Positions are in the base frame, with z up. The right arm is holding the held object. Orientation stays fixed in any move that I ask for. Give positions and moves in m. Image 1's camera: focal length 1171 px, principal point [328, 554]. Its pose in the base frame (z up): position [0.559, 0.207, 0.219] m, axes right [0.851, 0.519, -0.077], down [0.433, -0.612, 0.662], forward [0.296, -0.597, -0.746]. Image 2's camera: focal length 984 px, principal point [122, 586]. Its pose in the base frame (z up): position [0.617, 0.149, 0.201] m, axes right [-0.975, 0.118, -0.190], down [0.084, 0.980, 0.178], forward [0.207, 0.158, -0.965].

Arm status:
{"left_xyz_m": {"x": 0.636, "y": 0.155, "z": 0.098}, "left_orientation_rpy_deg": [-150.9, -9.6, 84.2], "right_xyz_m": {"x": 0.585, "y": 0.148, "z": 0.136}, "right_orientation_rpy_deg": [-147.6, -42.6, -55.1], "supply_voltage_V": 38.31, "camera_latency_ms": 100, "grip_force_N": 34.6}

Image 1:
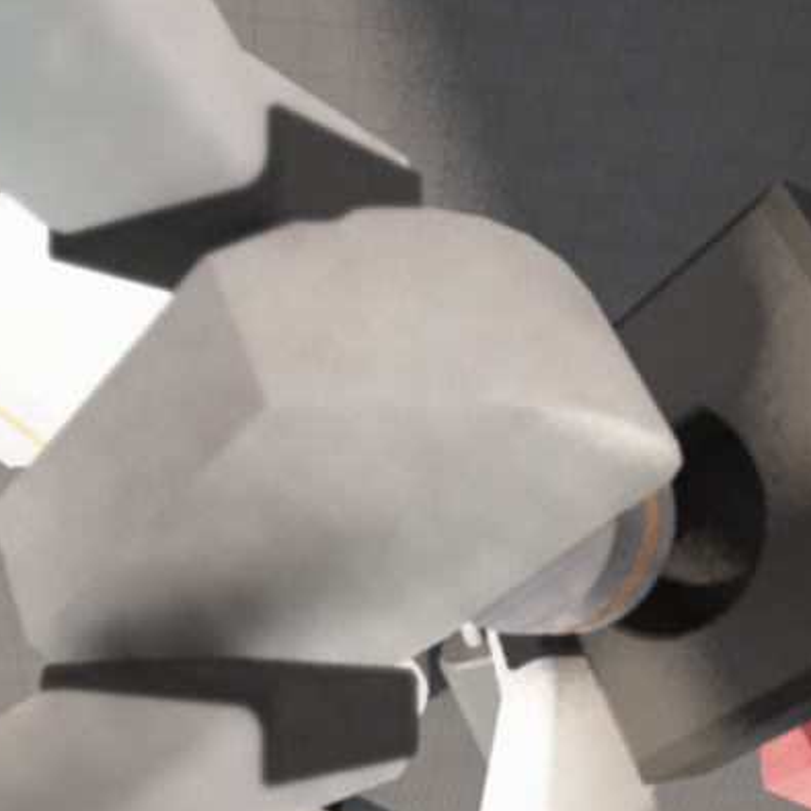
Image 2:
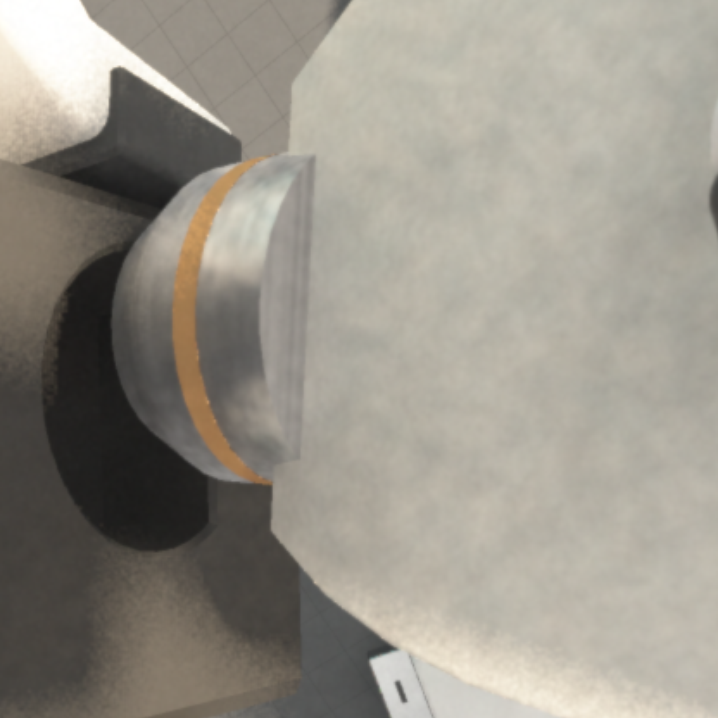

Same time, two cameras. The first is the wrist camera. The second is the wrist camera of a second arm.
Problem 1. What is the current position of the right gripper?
{"x": 0.585, "y": 0.148, "z": 0.136}

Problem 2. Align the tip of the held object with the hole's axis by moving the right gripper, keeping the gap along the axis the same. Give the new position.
{"x": 0.587, "y": 0.154, "z": 0.140}
